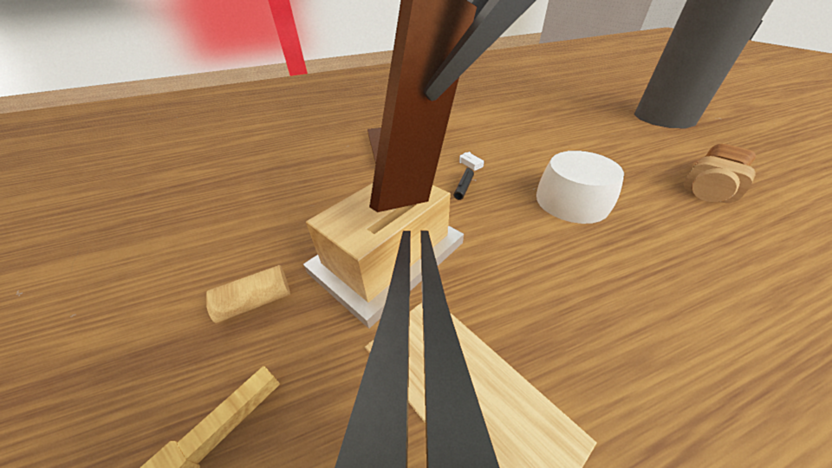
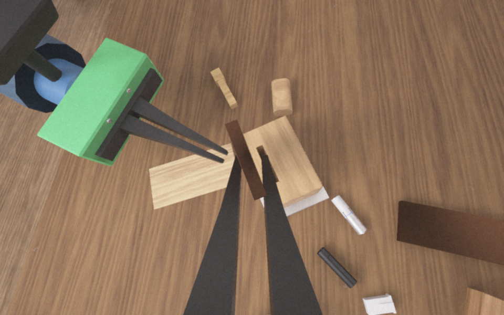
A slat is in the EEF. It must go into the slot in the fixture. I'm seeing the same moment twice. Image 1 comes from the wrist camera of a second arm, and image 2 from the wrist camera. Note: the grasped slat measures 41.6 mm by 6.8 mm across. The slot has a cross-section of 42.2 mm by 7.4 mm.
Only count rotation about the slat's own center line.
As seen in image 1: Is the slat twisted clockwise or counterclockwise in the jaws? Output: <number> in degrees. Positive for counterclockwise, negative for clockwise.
21
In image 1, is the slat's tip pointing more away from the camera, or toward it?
Away
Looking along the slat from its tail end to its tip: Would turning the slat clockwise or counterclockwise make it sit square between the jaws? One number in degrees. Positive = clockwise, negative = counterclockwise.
21
